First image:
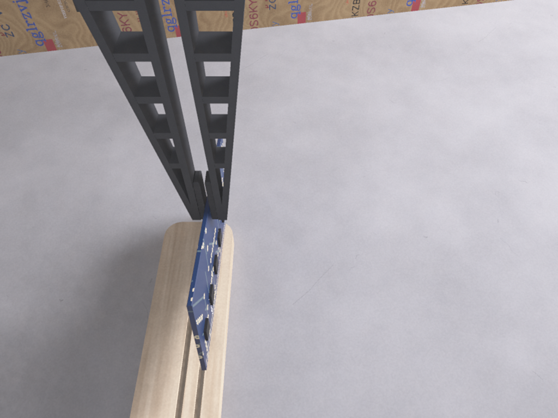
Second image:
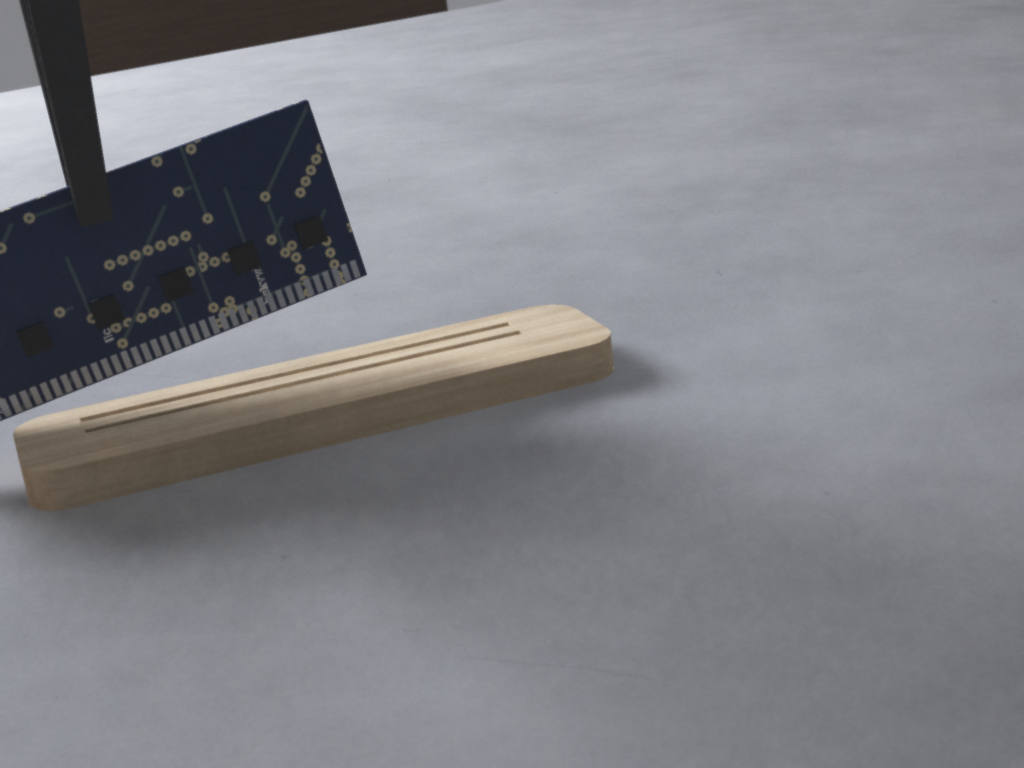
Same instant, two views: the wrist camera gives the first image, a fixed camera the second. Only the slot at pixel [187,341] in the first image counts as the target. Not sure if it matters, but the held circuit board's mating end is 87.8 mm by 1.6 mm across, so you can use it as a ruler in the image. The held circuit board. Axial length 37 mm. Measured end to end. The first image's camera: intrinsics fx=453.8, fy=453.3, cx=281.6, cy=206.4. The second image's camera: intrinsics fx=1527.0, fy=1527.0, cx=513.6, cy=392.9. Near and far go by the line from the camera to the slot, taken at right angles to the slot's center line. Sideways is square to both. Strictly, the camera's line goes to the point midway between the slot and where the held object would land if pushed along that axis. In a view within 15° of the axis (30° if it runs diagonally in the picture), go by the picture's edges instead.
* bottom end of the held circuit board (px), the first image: [217, 269]
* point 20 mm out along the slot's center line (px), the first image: [178, 319]
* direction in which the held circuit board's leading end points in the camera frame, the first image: [0.00, 0.74, 0.67]
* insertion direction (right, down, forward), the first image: [0.00, 0.61, 0.79]
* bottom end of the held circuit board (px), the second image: [160, 356]
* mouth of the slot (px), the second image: [312, 379]
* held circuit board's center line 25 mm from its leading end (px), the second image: [112, 238]
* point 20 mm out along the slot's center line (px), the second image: [297, 281]
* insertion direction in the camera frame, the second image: [0.11, 0.93, 0.35]
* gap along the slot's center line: 8 mm
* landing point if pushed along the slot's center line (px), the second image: [167, 394]
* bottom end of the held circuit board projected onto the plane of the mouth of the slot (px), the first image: [219, 279]

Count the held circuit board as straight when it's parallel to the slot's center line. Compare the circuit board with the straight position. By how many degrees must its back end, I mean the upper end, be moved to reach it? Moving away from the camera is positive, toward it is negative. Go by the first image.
-9°

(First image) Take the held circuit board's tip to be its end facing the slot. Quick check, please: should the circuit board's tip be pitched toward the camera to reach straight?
No

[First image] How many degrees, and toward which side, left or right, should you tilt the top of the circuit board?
4 degrees, left

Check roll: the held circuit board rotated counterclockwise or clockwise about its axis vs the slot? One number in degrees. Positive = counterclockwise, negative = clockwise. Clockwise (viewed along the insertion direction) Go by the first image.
0

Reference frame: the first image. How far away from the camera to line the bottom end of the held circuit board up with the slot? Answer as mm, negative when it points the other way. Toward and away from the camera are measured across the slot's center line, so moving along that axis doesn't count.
-21

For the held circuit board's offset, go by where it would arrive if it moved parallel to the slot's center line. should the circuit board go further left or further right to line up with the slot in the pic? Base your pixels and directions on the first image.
further left
